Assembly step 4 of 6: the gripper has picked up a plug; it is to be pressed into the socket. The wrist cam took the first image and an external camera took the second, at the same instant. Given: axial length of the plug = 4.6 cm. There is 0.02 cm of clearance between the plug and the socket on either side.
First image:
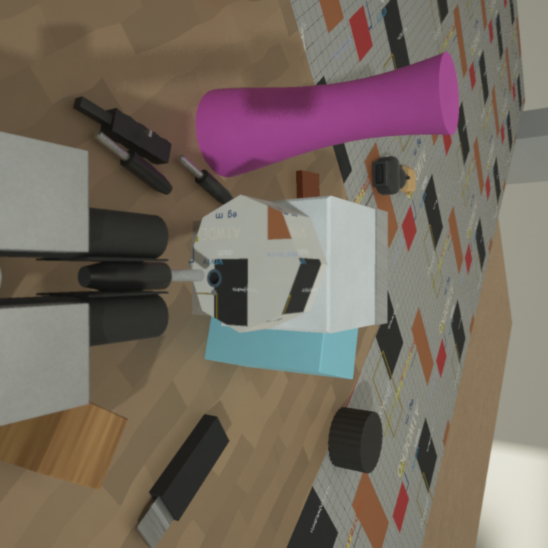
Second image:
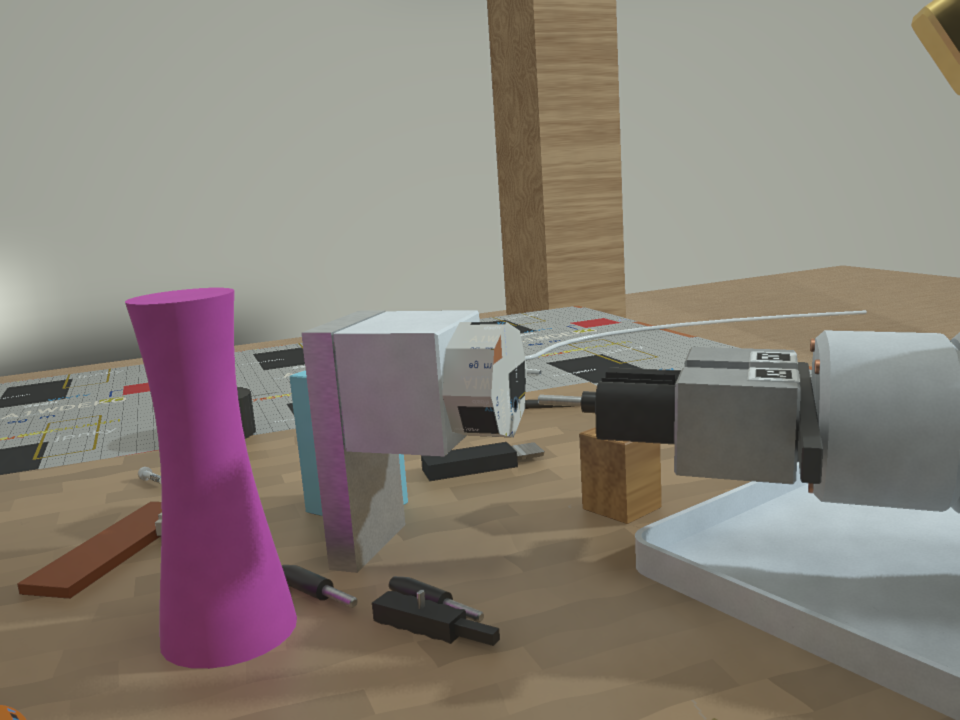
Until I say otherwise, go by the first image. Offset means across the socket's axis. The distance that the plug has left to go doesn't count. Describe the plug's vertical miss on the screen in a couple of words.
Too far up
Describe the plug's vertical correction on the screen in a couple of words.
Move it down
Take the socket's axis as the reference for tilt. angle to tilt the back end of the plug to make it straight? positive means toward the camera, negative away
+2°
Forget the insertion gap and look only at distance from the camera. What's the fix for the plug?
Move it away from the camera.
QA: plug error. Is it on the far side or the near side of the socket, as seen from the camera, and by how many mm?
Near side, 3 mm
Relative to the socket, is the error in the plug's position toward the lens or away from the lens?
Toward the lens
